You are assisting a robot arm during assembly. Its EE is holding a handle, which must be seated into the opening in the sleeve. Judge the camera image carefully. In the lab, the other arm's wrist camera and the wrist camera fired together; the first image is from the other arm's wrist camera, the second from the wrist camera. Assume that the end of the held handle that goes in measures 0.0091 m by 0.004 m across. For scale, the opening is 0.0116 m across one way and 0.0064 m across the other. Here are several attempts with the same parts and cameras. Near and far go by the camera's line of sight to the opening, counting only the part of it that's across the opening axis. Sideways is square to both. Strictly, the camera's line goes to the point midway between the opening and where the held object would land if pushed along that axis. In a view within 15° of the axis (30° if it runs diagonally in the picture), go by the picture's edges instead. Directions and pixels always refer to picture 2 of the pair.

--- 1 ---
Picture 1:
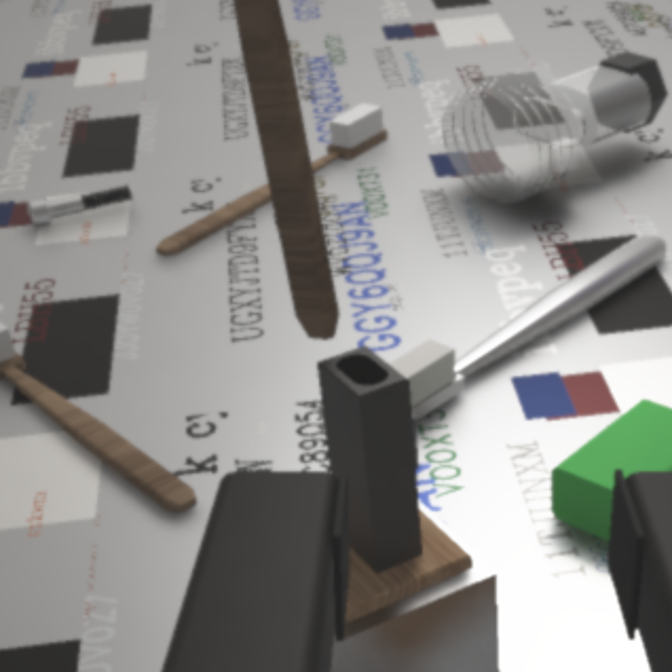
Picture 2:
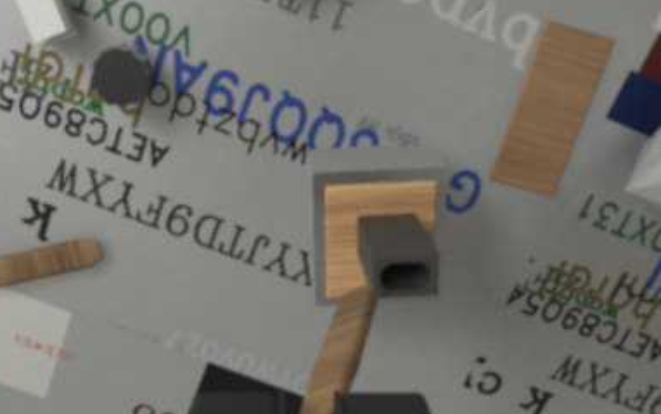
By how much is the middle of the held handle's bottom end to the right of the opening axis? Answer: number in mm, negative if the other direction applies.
-10.3
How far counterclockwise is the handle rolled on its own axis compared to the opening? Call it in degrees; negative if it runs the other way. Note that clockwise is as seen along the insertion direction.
+22
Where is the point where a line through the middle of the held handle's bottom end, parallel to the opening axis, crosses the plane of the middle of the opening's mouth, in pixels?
(360, 287)

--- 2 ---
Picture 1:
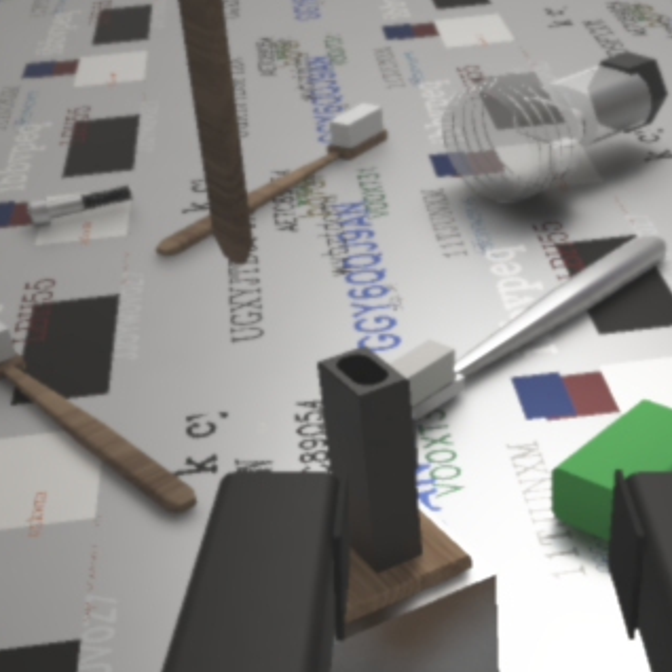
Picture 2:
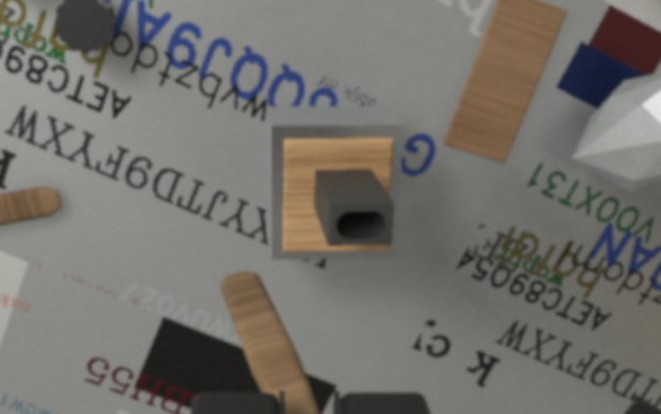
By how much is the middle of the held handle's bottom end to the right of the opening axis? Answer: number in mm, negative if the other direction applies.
-30.1
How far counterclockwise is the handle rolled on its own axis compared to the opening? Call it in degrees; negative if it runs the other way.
+12
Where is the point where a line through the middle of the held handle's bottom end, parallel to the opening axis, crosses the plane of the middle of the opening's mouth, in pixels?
(236, 261)

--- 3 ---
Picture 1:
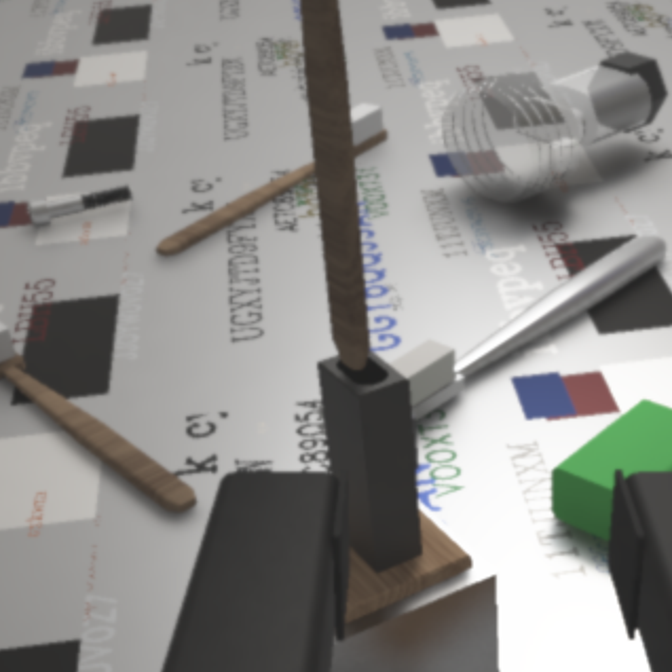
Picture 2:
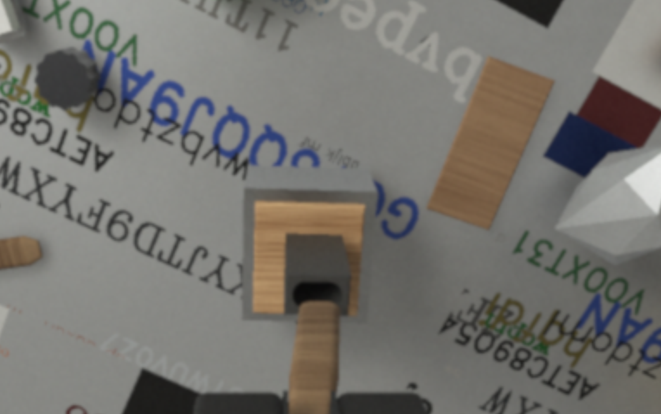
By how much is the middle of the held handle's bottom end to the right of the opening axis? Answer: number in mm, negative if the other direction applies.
+0.4
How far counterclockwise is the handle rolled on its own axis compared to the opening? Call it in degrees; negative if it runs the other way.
+1
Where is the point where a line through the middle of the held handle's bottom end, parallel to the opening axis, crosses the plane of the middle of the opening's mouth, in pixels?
(319, 303)

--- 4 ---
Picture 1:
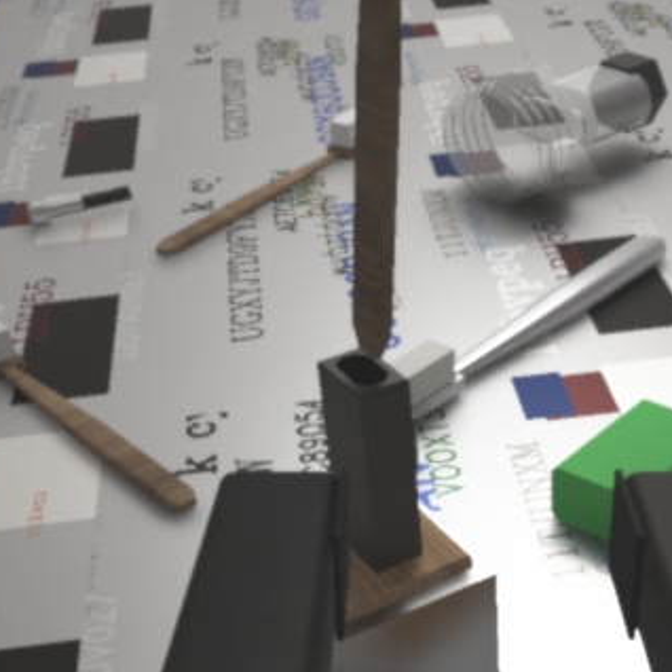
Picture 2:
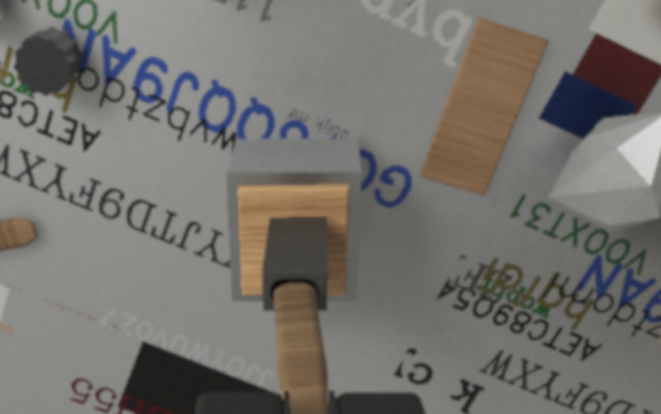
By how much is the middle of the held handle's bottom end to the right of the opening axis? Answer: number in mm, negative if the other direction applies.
-0.2
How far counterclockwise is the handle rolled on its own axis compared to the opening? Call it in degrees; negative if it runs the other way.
+3
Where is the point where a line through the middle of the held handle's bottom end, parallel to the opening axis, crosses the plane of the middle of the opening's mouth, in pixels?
(294, 283)
